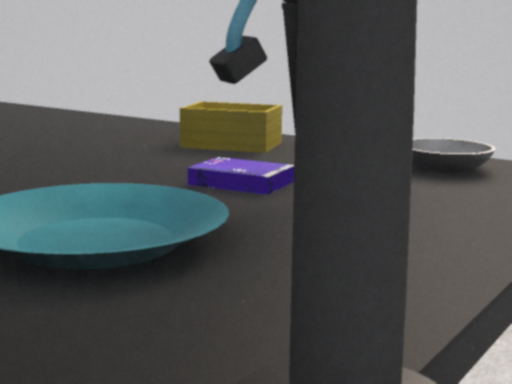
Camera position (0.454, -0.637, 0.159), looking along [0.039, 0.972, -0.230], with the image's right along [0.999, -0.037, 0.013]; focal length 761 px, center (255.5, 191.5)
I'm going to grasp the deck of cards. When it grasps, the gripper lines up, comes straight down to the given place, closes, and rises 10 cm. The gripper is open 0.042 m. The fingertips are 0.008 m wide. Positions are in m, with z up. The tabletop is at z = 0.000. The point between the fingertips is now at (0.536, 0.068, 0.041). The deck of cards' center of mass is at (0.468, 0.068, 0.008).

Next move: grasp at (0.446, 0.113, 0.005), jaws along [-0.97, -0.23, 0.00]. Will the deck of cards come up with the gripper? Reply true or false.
false
